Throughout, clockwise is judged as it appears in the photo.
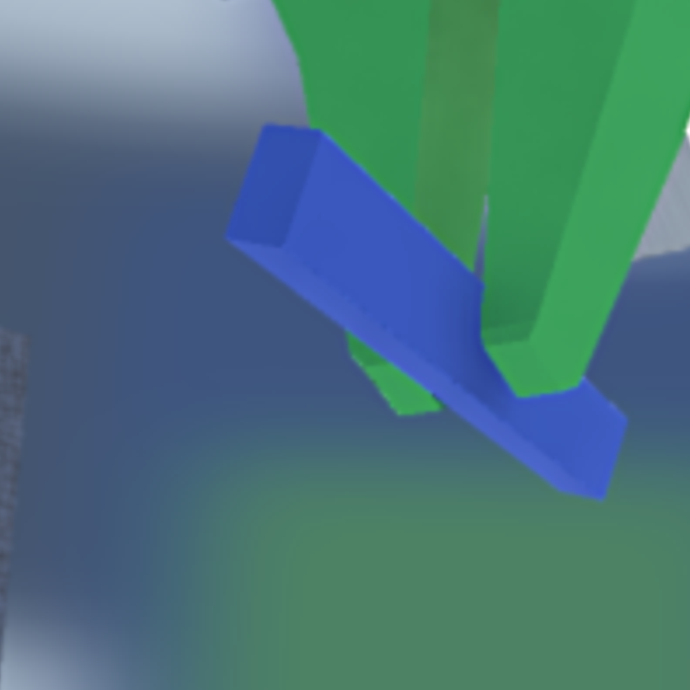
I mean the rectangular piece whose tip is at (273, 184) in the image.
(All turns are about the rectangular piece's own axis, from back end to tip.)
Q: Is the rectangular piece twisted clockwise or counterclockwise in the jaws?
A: Clockwise
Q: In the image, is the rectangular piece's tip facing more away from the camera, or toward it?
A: Toward
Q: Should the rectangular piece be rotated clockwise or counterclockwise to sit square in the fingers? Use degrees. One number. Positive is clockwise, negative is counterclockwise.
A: -19
